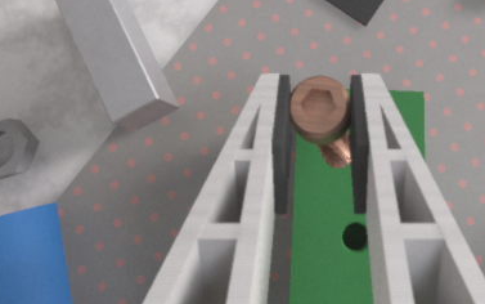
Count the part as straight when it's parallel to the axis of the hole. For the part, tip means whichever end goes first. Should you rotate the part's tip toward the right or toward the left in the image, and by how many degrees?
Toward the left, 8°
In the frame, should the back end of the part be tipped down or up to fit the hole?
down
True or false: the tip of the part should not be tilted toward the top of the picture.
False
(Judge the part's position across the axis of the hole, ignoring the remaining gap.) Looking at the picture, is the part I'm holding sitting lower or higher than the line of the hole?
higher
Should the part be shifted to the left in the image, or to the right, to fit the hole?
It should be shifted to the right.
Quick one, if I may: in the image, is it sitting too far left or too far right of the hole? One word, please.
left
